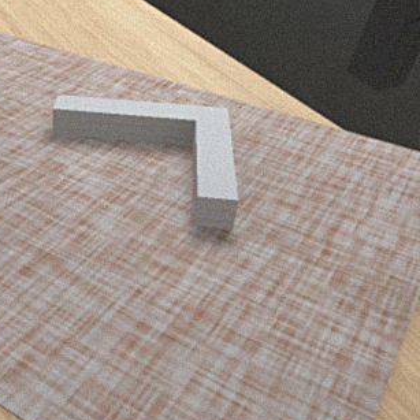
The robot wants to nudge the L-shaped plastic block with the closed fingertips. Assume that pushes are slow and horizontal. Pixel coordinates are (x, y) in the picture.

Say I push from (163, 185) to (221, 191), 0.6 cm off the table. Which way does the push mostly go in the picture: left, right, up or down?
right

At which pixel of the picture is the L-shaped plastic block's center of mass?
(168, 140)

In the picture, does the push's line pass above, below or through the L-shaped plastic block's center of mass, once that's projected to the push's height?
Below it

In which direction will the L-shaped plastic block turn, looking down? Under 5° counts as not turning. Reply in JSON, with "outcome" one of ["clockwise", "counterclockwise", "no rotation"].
{"outcome": "counterclockwise"}
